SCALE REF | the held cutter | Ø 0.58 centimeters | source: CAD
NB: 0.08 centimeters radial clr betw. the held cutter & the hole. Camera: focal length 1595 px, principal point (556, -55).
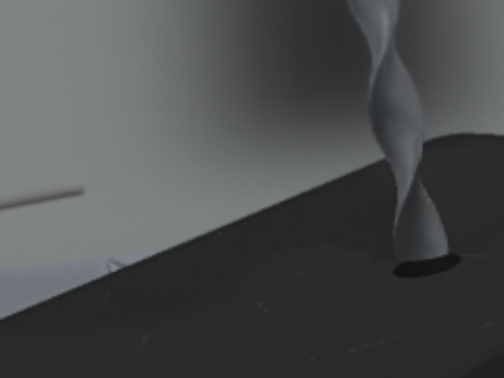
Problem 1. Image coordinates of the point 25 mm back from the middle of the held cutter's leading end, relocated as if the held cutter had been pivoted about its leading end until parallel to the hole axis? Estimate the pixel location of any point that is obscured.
(379, 33)
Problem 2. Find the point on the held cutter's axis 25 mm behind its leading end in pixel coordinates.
(379, 33)
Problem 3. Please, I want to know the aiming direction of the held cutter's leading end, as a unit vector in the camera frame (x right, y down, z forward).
[0.17, 0.98, 0.12]
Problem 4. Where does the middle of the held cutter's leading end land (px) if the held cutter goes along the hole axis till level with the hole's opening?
(425, 267)
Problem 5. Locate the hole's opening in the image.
(427, 265)
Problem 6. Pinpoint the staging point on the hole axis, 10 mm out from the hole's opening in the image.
(410, 177)
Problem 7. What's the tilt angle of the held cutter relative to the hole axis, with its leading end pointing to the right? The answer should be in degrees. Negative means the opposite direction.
0
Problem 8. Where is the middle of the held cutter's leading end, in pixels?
(422, 256)
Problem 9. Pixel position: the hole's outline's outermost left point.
(393, 272)
